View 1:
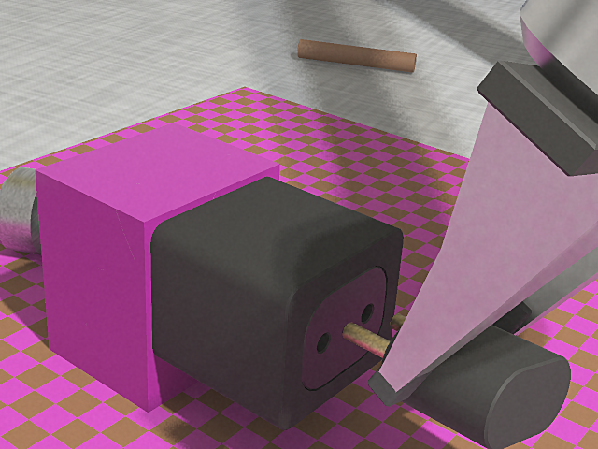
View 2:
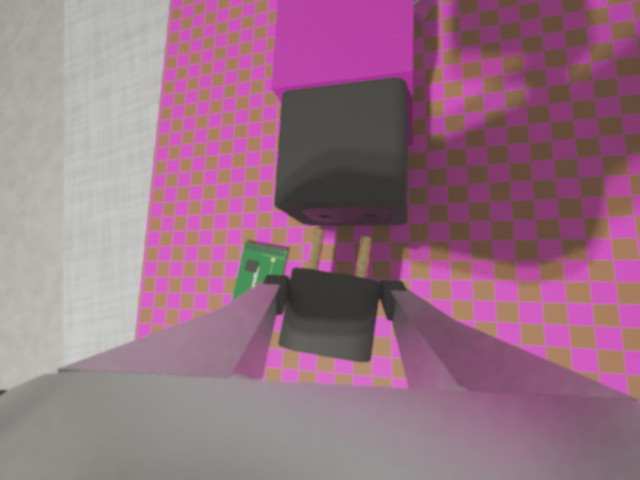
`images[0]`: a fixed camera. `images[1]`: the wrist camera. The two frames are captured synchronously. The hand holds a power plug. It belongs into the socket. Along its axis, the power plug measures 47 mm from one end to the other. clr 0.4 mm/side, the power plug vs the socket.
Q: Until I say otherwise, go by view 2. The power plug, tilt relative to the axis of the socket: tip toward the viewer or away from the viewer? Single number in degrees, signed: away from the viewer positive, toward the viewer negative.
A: +3
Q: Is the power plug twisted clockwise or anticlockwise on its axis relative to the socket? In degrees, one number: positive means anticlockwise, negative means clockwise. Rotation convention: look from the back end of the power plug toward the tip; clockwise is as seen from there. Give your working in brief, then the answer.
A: Across its tip, its midline runs from (314, 227) to (371, 237)
Matched to the socket, that would run from (315, 229) to (372, 235)
So it's rolled about 15° clockwise
Final answer: -15
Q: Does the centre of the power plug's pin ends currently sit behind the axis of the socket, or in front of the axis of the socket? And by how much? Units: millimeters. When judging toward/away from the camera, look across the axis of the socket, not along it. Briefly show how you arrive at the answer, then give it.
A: View 2: tip at (343, 232), socket at (347, 216)
View 1: tip at (371, 325), socket at (346, 327)
Let g be the gap along the axis, d the offset away from view 2's camera, and s the offset to the right in view 2
s ≈ -1.3 mm
In view 2 it looks 6.5 mm out along the axis: 0.98 g + 0.22 d = 6.5
In view 1 it looks -3.4 mm across the axis (down is positive): 0.89 d - 0.45 s = -3.4
Solving: g = 7.6 mm, d = -4.5 mm
Final answer: in front, 4.5 mm
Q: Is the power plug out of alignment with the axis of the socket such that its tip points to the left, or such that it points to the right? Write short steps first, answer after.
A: Tip at (343, 232)
30 mm back along its center line: (331, 307)
If it were straight, that would be at (340, 308)
The difference has a component of 9.0 px to the left
At about 2.6 px/mm, that's 9.0 / 2.6 = 3.5 mm
Its back end leans asin(3.5 / 30) = 7° that way, so its tip points to the right
Final answer: right
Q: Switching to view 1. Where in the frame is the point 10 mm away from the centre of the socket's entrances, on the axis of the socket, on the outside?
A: (377, 343)
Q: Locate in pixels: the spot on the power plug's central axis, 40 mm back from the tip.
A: (505, 391)
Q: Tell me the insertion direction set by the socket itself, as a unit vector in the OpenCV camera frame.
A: [-0.77, -0.33, 0.54]
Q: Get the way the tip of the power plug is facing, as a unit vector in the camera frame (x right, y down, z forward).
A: [-0.70, -0.30, 0.64]
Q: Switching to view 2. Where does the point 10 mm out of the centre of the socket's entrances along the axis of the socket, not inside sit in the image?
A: (346, 239)
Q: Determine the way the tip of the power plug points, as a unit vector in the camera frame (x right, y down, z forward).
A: [0.17, -0.97, 0.18]
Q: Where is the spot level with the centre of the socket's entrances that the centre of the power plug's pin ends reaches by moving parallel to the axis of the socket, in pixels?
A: (343, 213)
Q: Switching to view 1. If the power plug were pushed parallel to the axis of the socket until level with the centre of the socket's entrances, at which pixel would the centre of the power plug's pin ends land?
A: (346, 313)
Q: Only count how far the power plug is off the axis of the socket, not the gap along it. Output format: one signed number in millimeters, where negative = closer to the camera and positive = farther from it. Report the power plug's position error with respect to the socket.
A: -3.1
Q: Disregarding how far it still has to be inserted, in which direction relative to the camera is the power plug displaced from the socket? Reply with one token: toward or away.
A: toward
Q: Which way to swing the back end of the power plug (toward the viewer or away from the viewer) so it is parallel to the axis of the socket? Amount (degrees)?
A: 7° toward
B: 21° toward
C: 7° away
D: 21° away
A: C
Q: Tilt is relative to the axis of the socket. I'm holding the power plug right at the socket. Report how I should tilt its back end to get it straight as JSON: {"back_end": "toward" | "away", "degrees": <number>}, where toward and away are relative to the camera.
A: {"back_end": "away", "degrees": 7}
